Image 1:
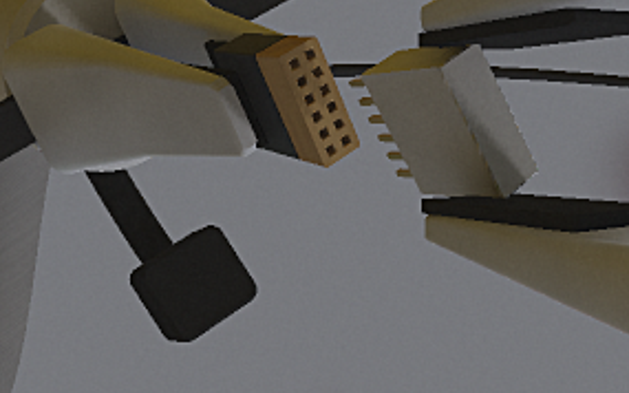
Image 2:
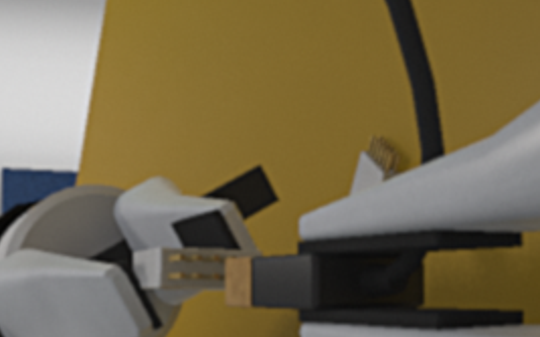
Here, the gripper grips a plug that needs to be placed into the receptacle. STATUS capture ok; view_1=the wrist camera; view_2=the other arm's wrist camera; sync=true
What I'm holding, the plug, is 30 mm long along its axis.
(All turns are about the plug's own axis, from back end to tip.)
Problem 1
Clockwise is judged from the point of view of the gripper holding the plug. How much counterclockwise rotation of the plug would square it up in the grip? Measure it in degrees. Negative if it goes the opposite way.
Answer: -30

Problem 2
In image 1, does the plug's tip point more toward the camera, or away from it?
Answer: Away

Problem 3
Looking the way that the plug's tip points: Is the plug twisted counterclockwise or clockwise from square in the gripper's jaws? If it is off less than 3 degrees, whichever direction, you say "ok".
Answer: Counterclockwise

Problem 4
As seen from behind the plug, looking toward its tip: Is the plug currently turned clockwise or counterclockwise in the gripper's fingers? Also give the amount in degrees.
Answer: Counterclockwise, 30 degrees
